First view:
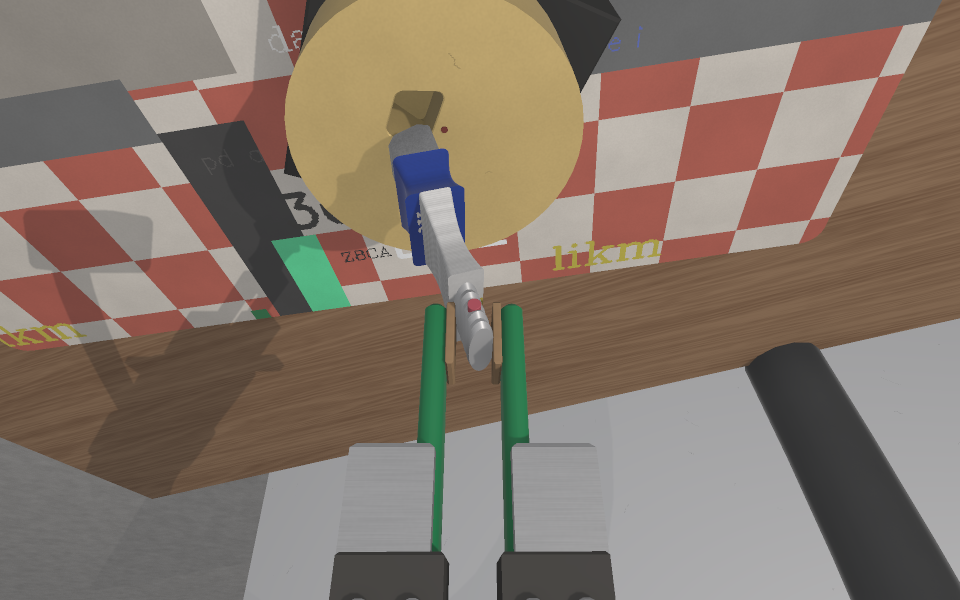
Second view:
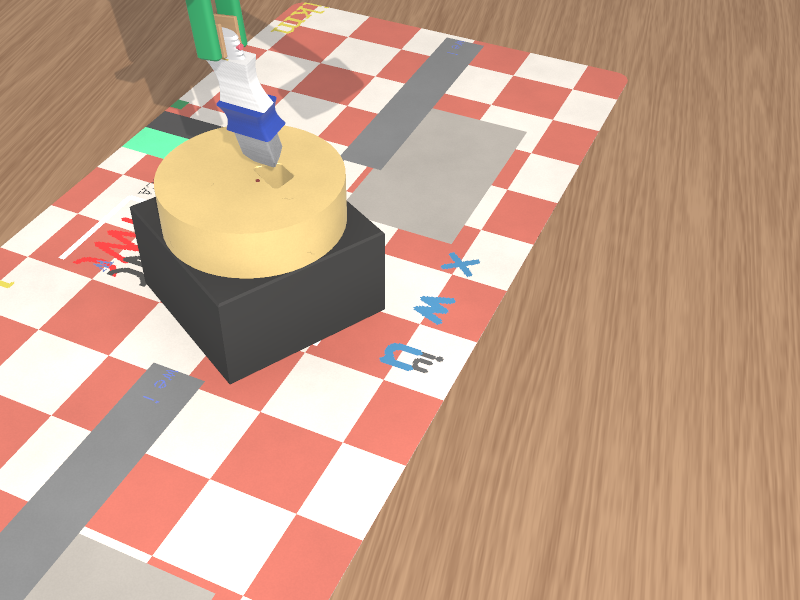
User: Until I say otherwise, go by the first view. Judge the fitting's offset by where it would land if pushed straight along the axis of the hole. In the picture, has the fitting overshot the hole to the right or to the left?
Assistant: It has overshot to the left.
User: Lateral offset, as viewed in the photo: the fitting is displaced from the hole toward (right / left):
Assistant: Left
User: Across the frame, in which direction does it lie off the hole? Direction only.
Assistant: left
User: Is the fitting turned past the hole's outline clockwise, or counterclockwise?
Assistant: counterclockwise
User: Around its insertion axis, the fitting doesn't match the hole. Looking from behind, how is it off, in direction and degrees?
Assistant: Counter-clockwise by 21°
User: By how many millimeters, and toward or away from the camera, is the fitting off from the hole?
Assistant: 5.3 mm away from the camera.
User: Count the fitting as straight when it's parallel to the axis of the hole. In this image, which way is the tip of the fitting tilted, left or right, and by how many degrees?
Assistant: Left, 14 degrees
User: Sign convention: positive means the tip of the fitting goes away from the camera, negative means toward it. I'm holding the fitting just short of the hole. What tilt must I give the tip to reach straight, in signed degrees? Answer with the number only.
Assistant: 3
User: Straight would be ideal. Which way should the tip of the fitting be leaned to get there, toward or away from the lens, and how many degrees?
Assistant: Away from the lens, 3°
